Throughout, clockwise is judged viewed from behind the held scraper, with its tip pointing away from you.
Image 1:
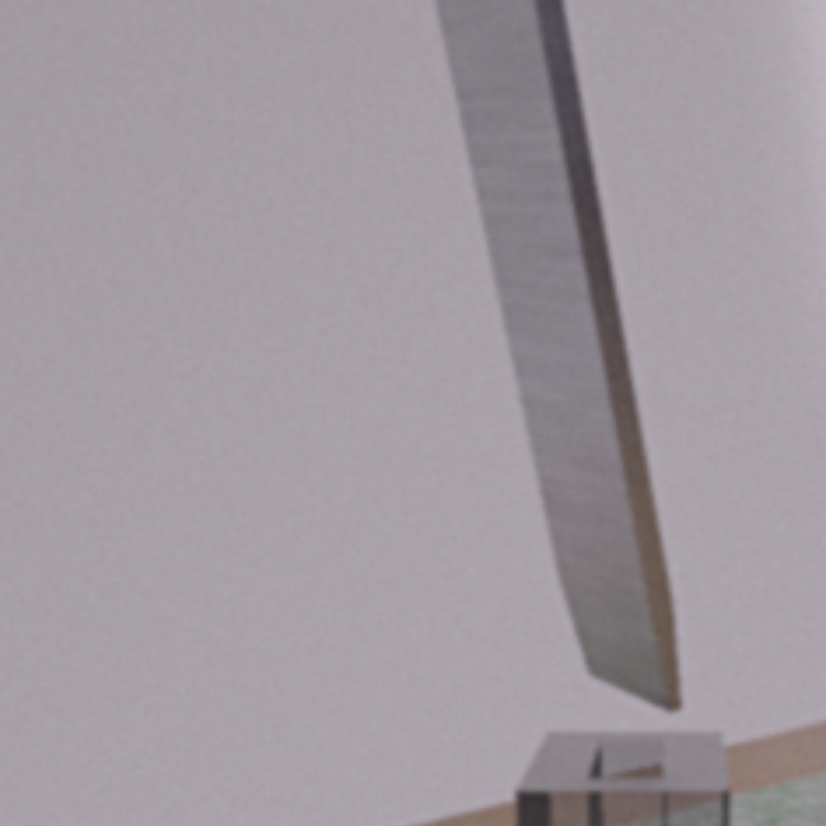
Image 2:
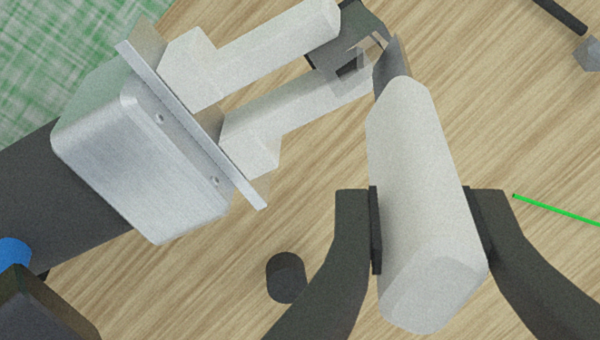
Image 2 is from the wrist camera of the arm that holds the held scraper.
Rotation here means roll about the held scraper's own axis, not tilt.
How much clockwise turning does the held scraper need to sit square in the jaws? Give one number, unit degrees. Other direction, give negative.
-31
